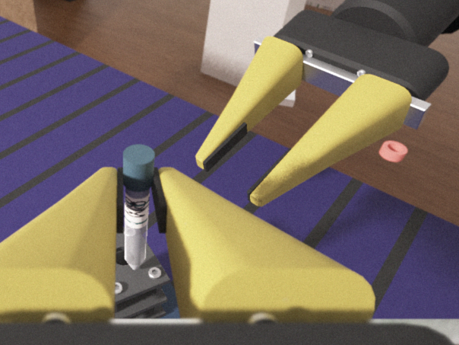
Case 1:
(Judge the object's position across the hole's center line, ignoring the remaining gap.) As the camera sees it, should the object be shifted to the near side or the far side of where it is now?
the far side
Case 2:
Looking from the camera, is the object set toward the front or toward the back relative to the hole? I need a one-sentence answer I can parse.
It is set toward the front.
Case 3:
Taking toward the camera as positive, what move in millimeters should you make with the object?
-8 mm
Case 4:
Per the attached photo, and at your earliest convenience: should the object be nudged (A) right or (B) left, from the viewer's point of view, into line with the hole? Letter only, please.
B
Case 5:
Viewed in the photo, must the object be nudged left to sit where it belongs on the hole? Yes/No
Yes
